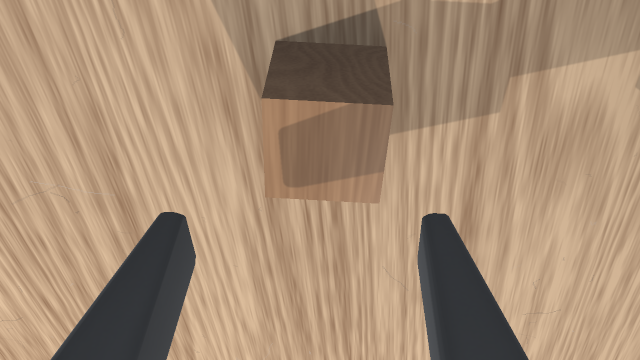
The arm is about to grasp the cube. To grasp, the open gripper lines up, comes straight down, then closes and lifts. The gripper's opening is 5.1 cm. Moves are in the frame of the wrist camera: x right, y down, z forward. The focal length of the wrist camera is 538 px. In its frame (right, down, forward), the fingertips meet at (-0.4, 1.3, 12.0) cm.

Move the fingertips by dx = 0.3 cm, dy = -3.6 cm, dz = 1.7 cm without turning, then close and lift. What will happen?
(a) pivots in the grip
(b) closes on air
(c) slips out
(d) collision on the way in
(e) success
e

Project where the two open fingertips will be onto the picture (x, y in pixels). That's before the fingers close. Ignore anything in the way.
(219, 88) and (419, 86)

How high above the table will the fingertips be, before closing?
1.3 cm

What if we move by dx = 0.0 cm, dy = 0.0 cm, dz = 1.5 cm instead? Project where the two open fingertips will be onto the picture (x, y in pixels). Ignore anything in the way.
(204, 230) and (408, 232)

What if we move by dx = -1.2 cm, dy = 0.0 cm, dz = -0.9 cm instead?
(124, 241) and (369, 243)

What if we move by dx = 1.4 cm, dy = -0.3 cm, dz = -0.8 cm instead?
(249, 225) and (496, 226)

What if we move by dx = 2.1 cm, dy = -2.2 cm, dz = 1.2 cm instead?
(286, 144) and (496, 143)

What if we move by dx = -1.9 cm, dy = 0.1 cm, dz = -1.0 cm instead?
(89, 248) and (335, 250)

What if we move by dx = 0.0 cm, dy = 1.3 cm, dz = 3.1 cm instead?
(217, 272) and (399, 274)
